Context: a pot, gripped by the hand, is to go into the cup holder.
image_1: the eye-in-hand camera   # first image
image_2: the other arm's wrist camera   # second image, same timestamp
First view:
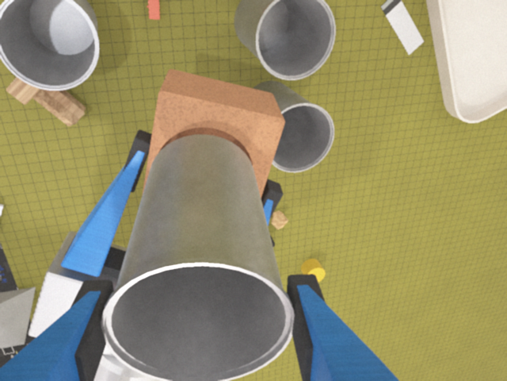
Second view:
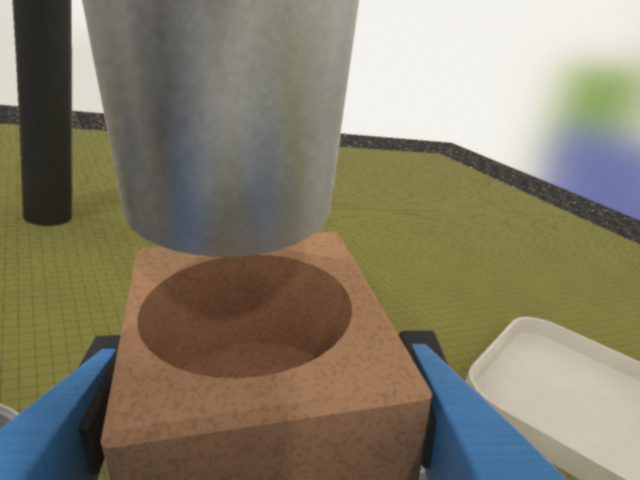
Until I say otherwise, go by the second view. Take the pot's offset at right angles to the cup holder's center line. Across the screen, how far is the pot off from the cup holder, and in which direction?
2.5 mm to the left

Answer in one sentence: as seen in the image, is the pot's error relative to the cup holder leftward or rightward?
Its error is leftward.

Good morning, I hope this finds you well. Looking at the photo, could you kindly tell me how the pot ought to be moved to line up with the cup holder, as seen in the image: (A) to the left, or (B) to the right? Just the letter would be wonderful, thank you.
B

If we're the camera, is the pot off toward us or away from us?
away from us

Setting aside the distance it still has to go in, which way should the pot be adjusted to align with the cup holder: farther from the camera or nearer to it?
Nearer

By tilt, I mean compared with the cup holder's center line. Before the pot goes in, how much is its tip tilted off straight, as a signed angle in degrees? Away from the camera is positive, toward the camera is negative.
+5.6°

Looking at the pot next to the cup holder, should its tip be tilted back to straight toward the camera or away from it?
Its tip should be tilted back toward the camera.

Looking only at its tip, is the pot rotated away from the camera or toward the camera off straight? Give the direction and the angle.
Away from the camera, 5.6°

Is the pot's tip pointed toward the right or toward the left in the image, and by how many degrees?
Toward the left, 2.4°

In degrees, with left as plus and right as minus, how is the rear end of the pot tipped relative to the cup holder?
-2.4°

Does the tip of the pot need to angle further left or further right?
Further right
